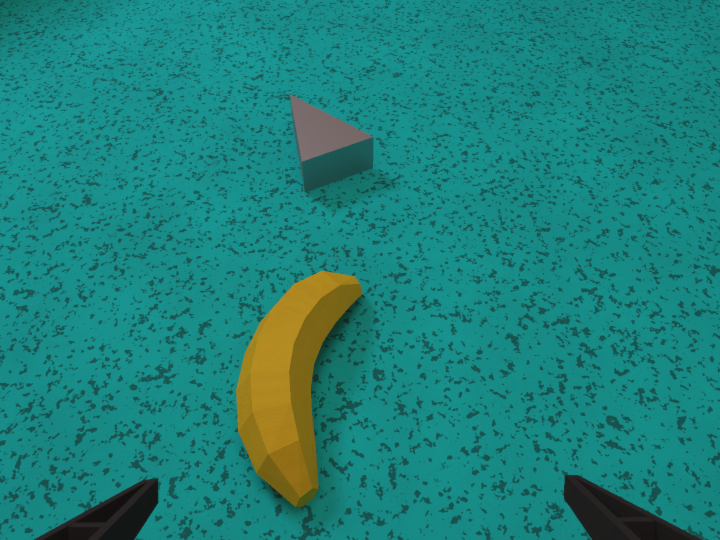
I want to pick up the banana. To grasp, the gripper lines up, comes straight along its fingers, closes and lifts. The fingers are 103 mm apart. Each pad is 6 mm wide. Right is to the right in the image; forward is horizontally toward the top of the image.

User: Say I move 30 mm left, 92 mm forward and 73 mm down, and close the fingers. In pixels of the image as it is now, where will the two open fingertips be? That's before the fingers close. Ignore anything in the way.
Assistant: [179, 350] and [409, 348]

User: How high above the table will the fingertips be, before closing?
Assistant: 9 mm

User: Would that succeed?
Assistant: Yes.
